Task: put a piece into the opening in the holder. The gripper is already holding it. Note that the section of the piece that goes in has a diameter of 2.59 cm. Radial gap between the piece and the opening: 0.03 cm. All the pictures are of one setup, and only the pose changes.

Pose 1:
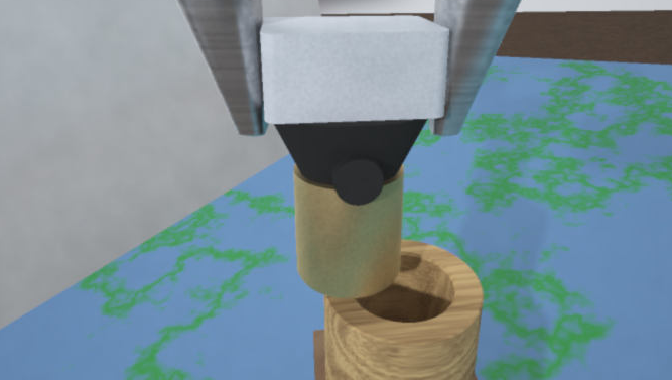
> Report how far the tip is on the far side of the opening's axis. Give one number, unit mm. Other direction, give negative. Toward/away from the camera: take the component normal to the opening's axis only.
-1.1

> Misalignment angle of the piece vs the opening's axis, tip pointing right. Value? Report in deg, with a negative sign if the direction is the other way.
0

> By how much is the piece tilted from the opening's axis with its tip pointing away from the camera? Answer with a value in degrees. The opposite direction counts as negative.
-3

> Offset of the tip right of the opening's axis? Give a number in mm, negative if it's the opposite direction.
-13.8

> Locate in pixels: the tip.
(348, 267)

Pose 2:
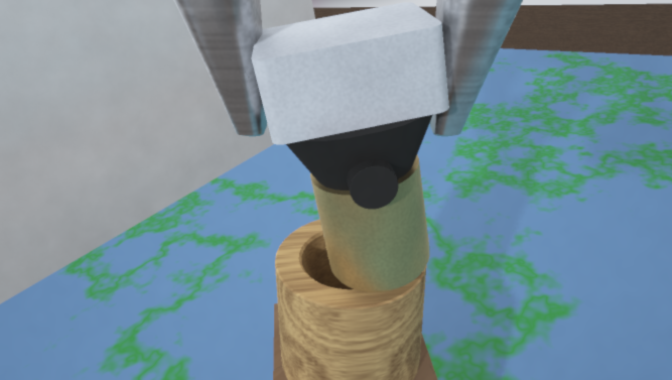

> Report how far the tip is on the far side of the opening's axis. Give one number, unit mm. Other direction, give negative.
-4.2

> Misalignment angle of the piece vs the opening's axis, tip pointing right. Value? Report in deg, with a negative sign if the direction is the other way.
9

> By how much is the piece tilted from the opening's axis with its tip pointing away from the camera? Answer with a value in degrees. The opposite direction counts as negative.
2

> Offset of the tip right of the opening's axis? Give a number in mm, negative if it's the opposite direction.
7.7

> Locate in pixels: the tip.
(380, 258)

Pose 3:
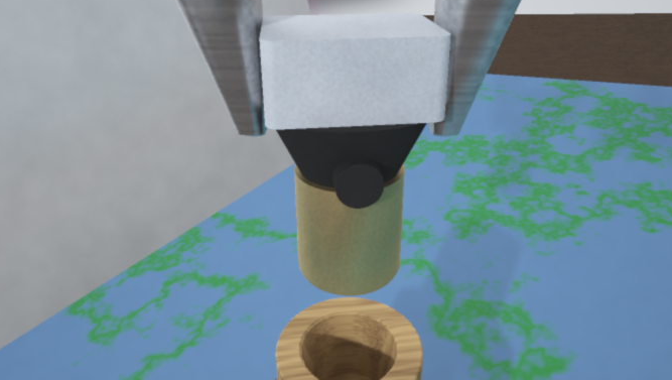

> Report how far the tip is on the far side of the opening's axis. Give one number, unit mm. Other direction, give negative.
0.0

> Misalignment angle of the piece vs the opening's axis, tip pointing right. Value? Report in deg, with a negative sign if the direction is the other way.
0

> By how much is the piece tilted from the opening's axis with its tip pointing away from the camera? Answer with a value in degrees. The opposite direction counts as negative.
0

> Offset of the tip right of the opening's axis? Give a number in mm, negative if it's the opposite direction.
0.0

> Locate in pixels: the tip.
(349, 263)

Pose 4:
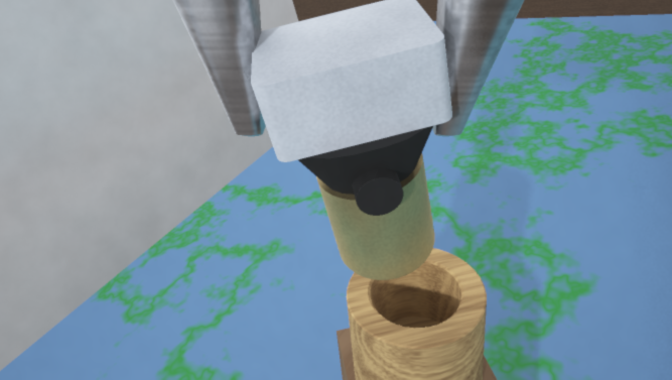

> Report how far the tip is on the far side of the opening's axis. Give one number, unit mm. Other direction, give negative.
-3.7

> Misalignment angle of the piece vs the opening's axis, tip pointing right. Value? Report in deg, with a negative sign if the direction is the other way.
6

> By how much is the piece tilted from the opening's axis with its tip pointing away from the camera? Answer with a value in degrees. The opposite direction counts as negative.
8

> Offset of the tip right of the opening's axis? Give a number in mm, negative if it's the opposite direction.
-7.3

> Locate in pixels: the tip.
(386, 243)

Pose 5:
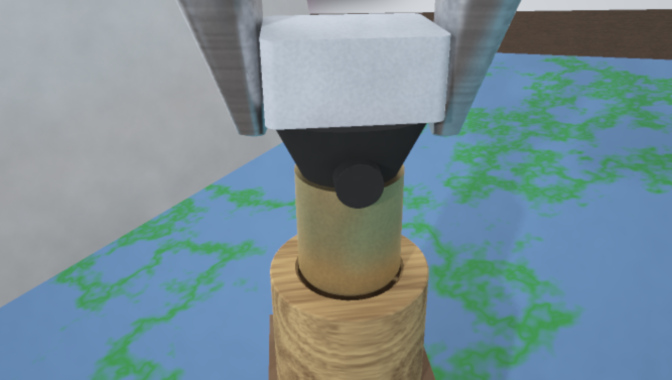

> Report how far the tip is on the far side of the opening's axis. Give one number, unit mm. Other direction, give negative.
-0.1

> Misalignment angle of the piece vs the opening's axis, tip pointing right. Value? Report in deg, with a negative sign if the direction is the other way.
0

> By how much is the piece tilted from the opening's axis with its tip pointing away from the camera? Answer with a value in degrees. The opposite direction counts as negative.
0

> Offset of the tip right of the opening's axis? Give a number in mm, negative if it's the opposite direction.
0.0

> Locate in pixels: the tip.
(349, 263)

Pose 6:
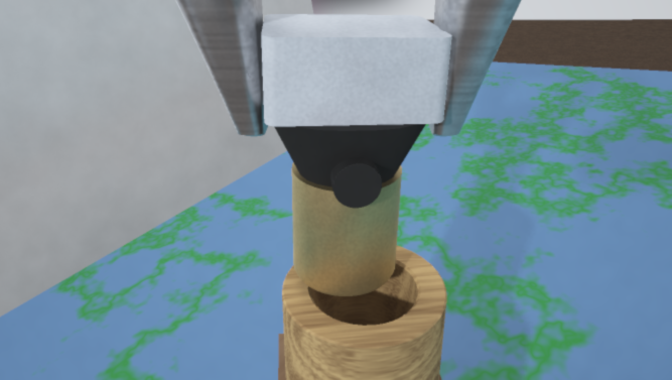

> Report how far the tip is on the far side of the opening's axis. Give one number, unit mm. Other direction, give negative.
5.1

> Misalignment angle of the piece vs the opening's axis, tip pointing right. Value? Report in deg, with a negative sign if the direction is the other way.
-1

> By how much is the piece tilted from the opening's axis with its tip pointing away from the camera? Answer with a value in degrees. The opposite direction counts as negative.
0

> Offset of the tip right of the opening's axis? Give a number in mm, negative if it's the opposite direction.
-5.1

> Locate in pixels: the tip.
(344, 264)

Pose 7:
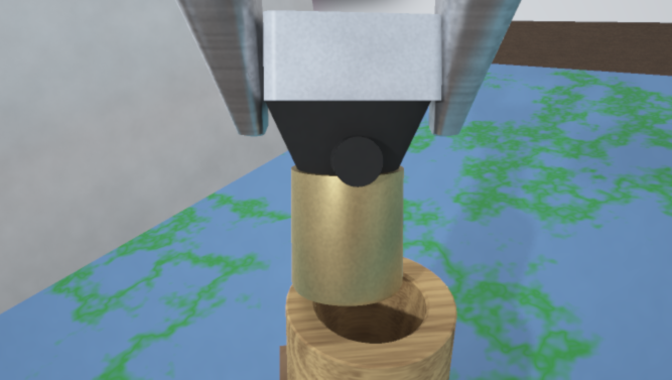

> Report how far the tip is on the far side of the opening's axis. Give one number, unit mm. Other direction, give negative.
-0.5

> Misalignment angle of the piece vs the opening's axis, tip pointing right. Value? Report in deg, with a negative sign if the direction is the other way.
2

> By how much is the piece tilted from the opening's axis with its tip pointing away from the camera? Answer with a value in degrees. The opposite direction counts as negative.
-17

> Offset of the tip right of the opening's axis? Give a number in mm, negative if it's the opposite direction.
-5.8

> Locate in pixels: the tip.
(347, 284)

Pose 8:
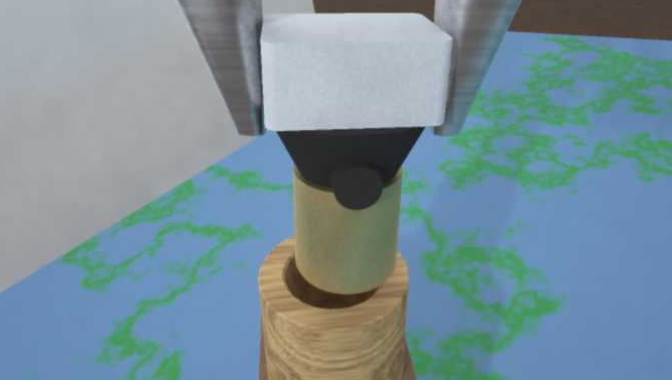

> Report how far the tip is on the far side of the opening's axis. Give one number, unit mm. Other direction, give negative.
-3.8

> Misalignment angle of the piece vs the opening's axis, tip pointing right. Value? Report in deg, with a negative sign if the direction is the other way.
-1

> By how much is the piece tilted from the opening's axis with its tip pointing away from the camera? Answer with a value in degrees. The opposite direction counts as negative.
-2

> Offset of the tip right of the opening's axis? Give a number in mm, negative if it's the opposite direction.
3.2

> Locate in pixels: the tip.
(345, 261)
